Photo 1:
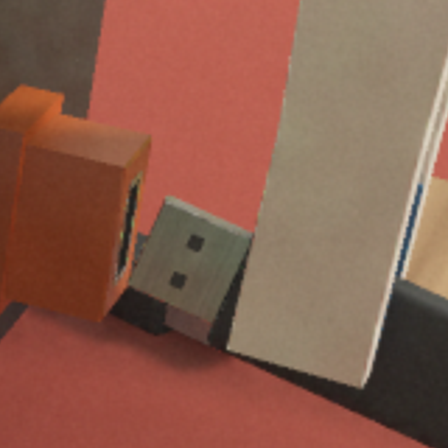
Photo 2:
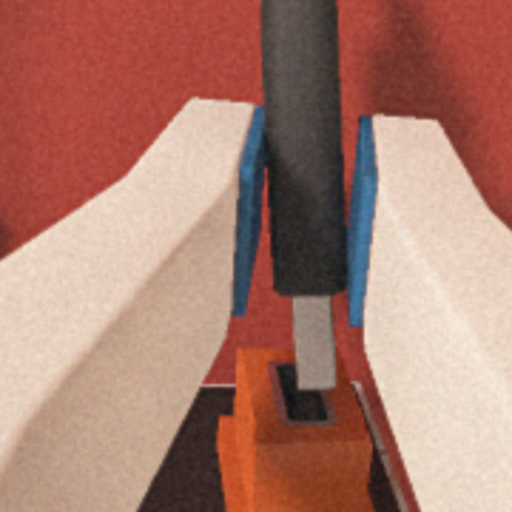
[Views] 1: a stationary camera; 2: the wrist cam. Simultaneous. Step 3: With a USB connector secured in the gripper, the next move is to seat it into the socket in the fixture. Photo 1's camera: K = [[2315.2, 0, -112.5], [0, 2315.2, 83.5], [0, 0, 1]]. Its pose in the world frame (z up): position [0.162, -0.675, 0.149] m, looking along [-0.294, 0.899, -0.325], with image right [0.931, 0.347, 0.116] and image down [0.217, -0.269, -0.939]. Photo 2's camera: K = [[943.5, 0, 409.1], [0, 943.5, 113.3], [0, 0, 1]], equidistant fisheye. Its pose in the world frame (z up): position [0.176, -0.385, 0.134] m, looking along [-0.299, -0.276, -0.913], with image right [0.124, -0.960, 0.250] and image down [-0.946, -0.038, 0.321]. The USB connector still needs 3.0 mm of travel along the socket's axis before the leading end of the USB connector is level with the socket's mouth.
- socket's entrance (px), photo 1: [127, 228]
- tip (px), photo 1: [146, 239]
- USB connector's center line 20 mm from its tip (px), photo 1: [293, 306]
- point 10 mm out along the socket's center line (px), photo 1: [203, 247]
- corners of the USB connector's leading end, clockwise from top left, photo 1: [167, 193], [164, 199], [125, 285], [128, 277]
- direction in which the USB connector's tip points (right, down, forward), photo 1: [-0.90, -0.41, 0.12]
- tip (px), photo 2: [317, 371]
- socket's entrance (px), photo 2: [300, 391]
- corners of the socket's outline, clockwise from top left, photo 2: [275, 364], [311, 364], [328, 420], [288, 422]
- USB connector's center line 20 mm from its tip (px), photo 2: [308, 212]
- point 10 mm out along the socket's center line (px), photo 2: [306, 323]
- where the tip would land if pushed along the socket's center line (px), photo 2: [315, 391]
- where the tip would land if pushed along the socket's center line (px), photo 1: [123, 233]
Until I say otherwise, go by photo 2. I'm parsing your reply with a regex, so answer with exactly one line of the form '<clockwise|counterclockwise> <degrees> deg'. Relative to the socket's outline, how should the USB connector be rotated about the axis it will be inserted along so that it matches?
counterclockwise 11 deg
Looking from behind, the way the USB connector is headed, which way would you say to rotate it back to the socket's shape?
Counterclockwise.
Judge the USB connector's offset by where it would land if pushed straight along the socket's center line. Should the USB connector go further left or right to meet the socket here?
left
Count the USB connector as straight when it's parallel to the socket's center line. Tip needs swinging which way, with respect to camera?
Away from the camera.
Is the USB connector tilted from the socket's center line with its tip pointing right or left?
right
